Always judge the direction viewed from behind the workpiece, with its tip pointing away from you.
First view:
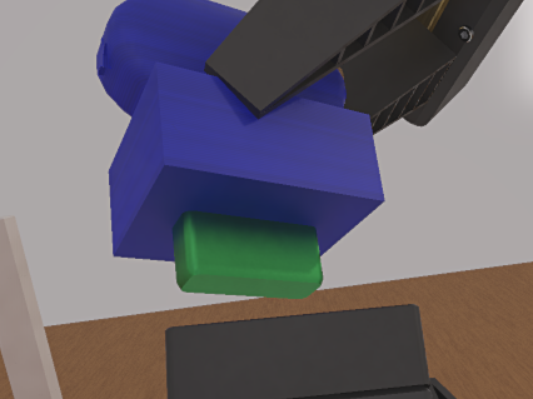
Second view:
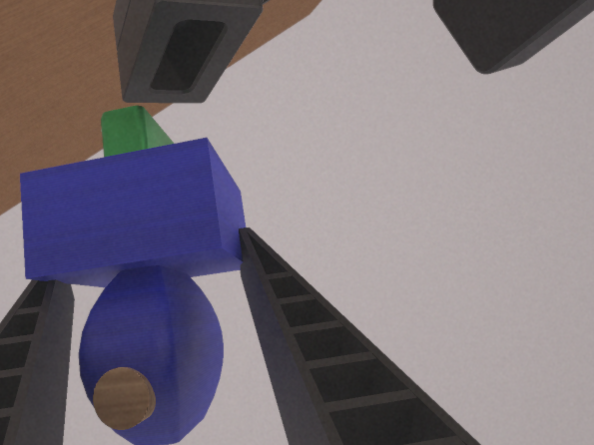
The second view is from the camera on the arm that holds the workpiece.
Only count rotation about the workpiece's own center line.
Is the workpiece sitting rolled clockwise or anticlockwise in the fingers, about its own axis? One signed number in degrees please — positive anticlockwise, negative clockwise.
+15
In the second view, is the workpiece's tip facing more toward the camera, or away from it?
Away
